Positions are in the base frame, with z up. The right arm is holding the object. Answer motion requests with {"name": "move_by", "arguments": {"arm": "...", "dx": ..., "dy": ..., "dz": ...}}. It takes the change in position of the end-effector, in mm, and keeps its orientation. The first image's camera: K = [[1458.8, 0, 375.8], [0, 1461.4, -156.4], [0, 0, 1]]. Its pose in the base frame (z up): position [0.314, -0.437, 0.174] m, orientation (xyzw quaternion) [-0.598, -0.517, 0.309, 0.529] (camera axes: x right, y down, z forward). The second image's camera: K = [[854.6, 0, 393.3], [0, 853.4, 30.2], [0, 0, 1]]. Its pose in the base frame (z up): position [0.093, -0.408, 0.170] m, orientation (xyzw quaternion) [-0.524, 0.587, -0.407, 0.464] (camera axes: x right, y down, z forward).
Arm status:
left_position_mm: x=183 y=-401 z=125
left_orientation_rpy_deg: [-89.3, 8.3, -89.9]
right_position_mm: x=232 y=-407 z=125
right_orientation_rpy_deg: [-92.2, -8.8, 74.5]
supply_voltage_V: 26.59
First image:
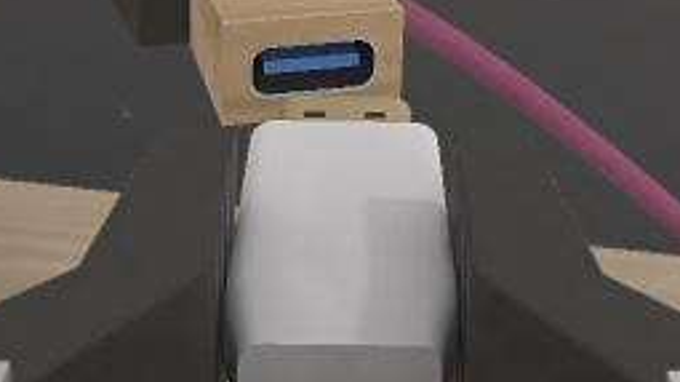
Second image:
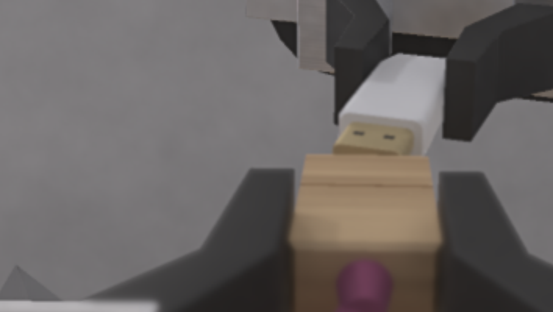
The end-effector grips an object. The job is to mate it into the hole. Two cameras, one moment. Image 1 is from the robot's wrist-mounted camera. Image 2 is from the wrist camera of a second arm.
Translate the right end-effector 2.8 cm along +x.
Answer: {"name": "move_by", "arguments": {"arm": "right", "dx": 28, "dy": 0, "dz": 0}}
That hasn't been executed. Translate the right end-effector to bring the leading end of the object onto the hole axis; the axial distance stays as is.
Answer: {"name": "move_by", "arguments": {"arm": "right", "dx": 0, "dy": 0, "dz": 0}}
